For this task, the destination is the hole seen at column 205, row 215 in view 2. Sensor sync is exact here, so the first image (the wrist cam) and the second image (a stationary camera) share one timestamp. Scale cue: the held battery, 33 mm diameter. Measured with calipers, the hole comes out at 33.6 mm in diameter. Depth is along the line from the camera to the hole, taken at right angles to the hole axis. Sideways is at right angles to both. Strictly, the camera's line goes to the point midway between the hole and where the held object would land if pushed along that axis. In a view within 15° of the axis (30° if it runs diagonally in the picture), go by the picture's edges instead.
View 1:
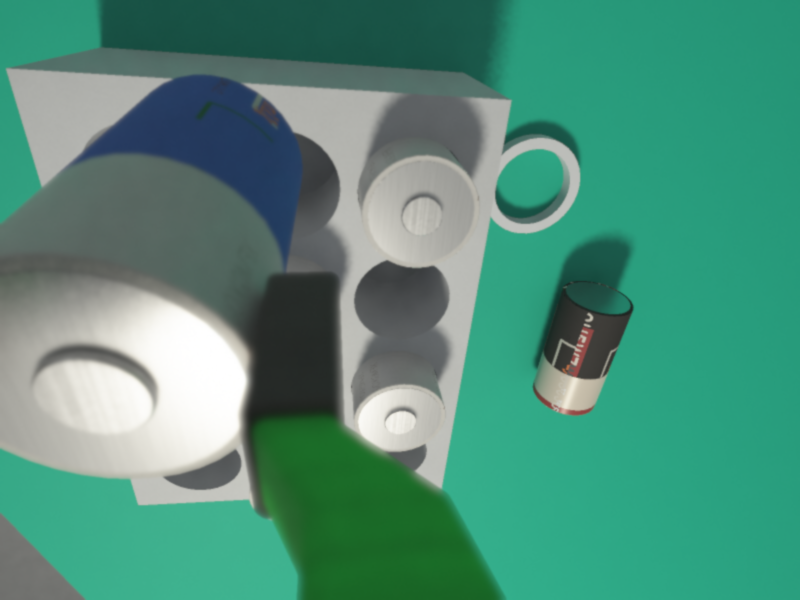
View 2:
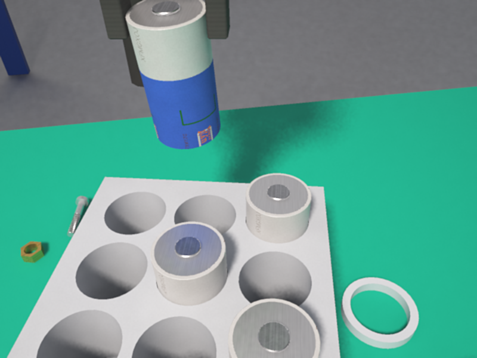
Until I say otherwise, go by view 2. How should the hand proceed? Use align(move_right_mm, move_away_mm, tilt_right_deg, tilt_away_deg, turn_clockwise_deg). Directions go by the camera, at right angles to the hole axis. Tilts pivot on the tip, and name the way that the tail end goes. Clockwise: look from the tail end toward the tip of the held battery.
align(3.4, -21.1, 3, 6, 0)
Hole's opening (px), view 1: x=283, y=188
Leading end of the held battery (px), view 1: x=219, y=161
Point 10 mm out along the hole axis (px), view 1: x=280, y=199
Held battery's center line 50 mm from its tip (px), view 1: x=135, y=321
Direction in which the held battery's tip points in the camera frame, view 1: [-0.08, -0.61, 0.79]
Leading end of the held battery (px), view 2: x=188, y=128
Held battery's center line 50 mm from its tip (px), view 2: x=171, y=35
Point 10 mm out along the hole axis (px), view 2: x=203, y=202
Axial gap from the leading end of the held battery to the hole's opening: 4.28 cm
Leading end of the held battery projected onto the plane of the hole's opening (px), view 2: x=196, y=190
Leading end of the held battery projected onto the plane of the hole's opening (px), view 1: x=248, y=117

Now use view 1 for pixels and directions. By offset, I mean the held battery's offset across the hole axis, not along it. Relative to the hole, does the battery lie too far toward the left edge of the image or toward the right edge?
It lies too far toward the left edge.

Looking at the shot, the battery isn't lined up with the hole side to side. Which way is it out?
Left
